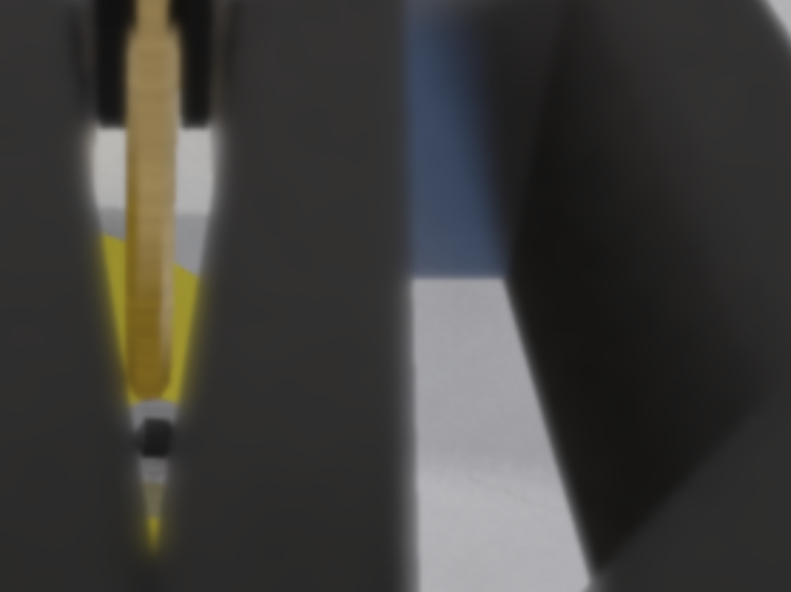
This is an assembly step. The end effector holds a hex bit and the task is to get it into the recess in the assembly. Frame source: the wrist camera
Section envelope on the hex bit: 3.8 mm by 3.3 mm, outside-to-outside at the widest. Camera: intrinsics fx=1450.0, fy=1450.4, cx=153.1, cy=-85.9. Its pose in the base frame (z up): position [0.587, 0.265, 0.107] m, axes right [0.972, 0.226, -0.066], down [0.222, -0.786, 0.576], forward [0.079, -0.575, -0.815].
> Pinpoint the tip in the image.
(148, 384)
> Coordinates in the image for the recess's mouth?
(156, 437)
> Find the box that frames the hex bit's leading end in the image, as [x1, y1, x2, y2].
[126, 367, 169, 400]
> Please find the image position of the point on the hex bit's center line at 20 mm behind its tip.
(150, 217)
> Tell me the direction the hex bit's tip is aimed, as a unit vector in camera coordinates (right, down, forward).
[-0.01, 0.82, 0.58]
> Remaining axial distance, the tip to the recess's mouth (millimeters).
6.8 mm
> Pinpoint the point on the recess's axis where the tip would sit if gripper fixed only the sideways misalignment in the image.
(156, 387)
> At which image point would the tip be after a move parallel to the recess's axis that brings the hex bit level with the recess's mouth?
(148, 433)
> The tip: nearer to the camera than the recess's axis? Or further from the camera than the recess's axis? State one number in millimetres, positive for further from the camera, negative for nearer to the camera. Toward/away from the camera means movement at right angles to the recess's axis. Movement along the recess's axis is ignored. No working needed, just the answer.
0.3
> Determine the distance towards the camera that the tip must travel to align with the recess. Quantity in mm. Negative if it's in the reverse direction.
0.3
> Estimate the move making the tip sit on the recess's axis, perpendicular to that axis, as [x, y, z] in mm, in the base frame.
[0.7, 0.2, 0.3]
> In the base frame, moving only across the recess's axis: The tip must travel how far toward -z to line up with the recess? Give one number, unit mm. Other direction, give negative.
-0.3
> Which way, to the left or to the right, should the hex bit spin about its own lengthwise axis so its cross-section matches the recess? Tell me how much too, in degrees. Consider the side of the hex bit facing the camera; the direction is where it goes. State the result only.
4 degrees left
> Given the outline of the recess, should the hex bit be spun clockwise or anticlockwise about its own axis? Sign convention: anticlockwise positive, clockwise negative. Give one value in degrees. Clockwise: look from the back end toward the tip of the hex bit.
-4
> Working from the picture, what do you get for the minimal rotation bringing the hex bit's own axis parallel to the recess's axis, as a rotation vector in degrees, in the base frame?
[0, 0, 1]
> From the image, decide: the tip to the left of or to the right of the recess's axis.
Left
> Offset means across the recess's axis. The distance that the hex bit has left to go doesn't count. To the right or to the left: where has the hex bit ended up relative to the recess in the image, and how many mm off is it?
To the left, 0.7 mm
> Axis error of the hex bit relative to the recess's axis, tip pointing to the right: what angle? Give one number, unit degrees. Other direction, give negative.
-1
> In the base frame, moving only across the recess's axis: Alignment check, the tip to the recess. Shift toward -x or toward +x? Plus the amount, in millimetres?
0.7 mm +x
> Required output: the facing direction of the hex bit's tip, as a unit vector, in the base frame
[0.22, -0.98, 0.00]
